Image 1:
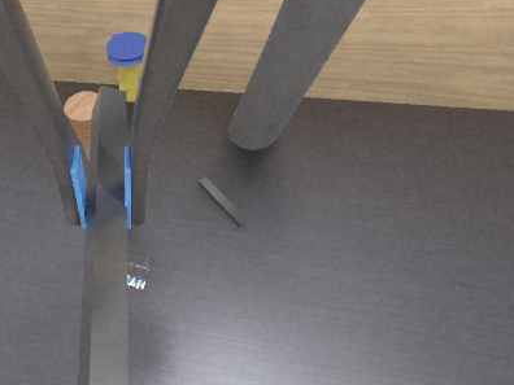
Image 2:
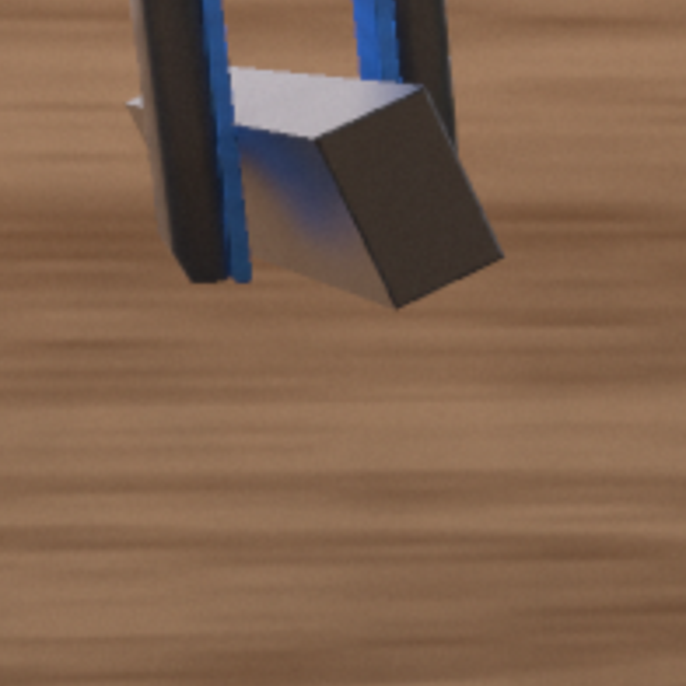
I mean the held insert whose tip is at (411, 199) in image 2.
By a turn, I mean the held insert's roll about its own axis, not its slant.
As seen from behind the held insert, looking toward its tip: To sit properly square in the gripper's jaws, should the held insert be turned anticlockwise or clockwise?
anticlockwise
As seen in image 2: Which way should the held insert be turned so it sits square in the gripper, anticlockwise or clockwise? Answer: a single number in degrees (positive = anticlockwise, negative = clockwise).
-19
